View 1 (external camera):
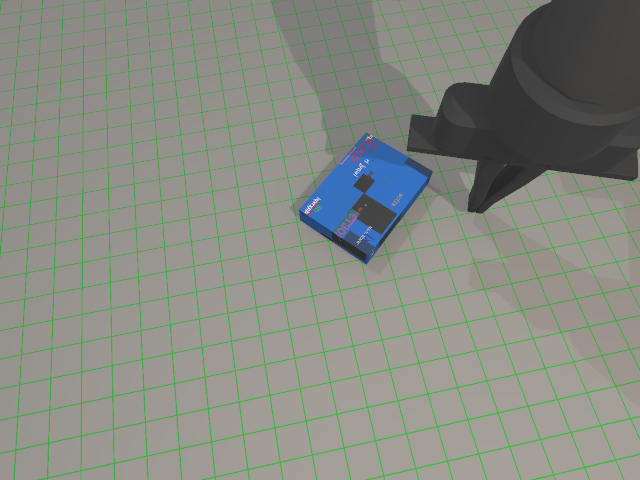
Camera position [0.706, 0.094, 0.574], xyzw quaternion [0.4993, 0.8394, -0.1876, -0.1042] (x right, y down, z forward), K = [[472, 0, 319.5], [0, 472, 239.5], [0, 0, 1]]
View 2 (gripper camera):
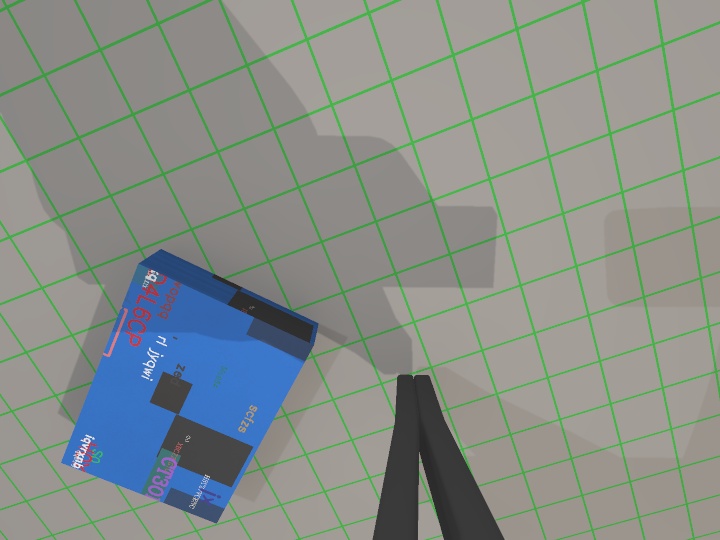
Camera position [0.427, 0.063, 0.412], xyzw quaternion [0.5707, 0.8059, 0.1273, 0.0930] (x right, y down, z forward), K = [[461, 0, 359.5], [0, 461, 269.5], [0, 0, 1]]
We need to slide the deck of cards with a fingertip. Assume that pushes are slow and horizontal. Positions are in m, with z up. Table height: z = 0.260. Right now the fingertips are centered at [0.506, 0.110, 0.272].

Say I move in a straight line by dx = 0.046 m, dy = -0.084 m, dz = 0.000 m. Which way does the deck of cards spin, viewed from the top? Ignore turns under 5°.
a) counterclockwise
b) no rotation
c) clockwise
c

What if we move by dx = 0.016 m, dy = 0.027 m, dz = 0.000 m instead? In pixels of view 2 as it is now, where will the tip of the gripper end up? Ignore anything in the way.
[466, 448]

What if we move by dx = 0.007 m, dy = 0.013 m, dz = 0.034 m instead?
[459, 489]
